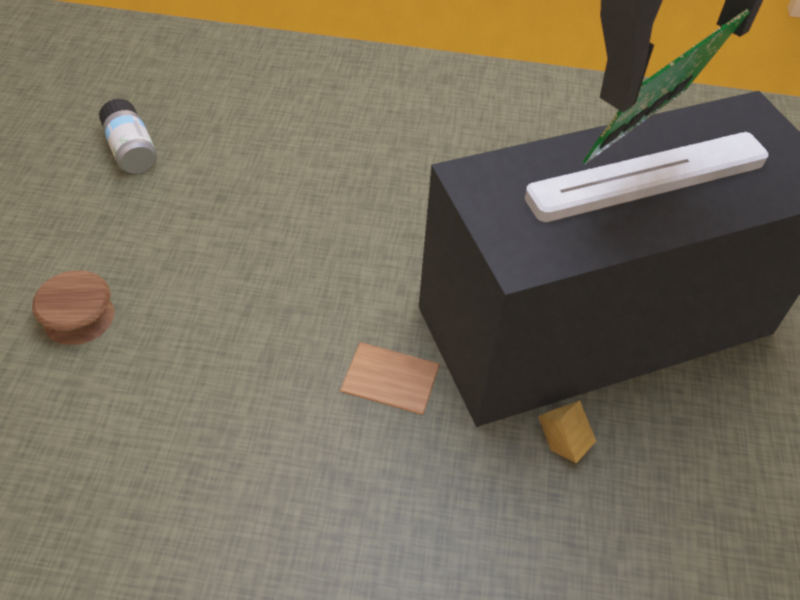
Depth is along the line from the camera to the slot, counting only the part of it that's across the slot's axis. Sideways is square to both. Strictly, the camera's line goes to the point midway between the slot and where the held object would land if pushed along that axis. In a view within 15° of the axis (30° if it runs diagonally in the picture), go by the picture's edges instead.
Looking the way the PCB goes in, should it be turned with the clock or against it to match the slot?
With it

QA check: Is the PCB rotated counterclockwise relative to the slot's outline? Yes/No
Yes

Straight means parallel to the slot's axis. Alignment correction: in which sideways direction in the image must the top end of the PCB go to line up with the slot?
Left

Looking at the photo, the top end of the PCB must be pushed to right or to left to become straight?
left

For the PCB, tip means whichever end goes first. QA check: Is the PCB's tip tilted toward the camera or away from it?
The tip is tilted 13° away from the camera.

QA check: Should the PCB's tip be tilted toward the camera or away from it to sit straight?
The tip should be tilted 13° toward the camera.

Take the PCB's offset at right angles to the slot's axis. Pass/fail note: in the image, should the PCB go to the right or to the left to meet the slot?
To the right

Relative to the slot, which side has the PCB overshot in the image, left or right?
Left

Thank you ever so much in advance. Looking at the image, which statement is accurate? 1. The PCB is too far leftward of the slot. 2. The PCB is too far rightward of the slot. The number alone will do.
1
